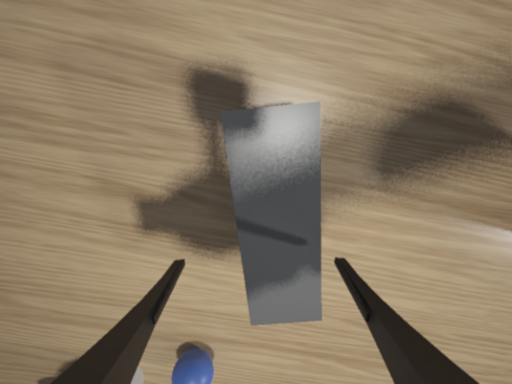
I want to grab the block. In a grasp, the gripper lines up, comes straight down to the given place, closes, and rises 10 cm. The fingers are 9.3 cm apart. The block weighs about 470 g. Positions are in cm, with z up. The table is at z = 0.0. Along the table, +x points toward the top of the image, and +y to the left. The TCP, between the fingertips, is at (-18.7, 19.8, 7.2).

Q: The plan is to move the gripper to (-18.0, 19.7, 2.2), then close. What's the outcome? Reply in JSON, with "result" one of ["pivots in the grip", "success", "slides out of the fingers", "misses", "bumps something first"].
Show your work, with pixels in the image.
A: Open fingertips: (203, 217) and (316, 215)
Their height above the table: 2.2 cm
Way in: clear.
The fingers overlap it by 4.0 cm from their tips.
Width at the pads: 5.3 cm
Once gripped, the pads press on it head-on.
Weight: about 470 g
Center of mass: (275, 213), 0.7 cm horizontally from the middle of where it's gripped
The pads can hold that.
Answer: {"result": "success"}

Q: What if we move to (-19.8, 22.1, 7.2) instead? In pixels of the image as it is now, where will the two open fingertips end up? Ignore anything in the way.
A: (150, 275) and (295, 273)

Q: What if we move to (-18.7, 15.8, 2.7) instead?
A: (251, 228) and (365, 226)

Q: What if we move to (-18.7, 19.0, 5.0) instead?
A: (206, 242) and (335, 241)

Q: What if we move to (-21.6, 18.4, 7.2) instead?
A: (210, 297) and (350, 296)

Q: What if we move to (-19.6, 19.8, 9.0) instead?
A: (177, 295) and (343, 293)

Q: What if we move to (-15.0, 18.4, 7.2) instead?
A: (203, 205) and (366, 203)

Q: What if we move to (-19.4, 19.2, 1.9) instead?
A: (211, 230) and (319, 229)
